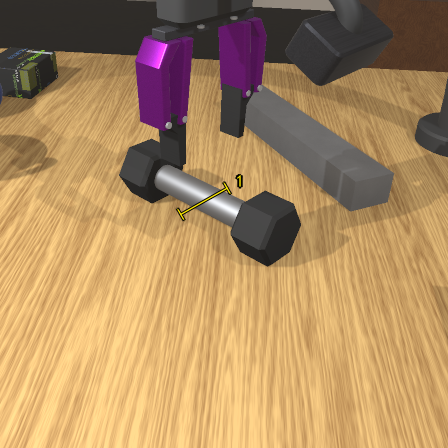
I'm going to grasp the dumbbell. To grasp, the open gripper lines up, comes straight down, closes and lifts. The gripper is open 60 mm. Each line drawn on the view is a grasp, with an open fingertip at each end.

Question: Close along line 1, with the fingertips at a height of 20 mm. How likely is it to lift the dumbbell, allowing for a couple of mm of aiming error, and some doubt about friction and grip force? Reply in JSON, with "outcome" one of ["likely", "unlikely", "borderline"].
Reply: {"outcome": "likely"}
